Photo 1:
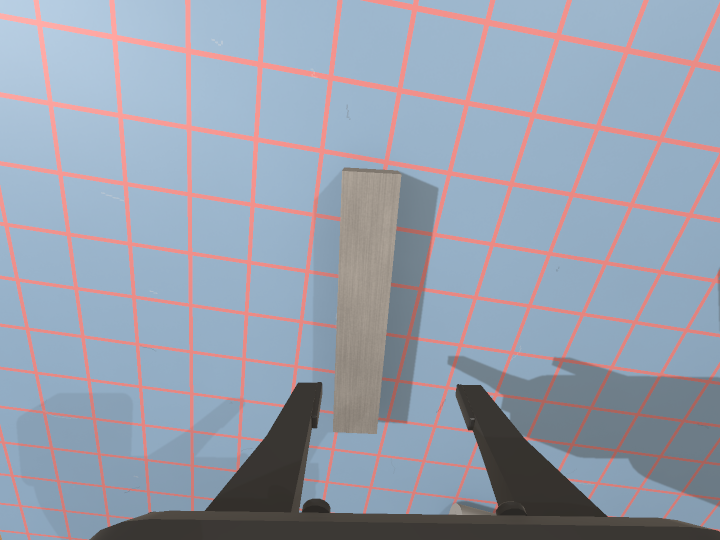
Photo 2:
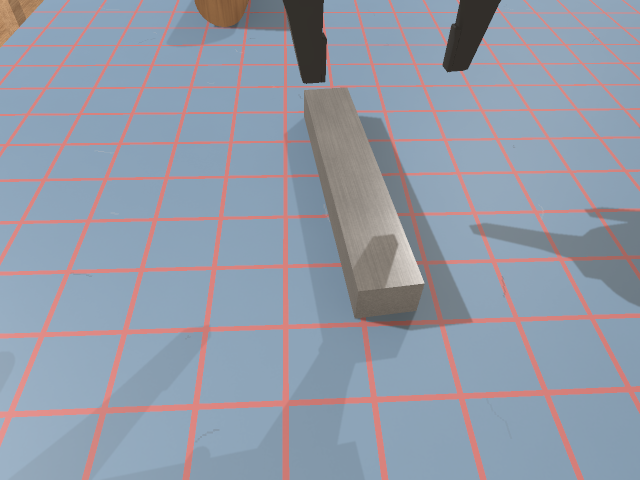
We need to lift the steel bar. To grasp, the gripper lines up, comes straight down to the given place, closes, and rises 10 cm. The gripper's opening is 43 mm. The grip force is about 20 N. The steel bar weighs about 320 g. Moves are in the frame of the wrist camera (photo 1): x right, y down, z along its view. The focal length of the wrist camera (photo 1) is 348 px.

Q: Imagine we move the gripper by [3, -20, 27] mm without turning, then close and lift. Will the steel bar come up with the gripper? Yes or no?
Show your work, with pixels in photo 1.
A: Open fingertips: [337, 315] and [444, 316]
Their height above the table: 22 mm
Way in: clear.
Between the pads: nothing. They close 7 mm short of it.
Answer: No

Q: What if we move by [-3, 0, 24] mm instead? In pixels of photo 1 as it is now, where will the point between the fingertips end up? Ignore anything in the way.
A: [376, 367]

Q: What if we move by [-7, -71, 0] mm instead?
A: [366, 168]
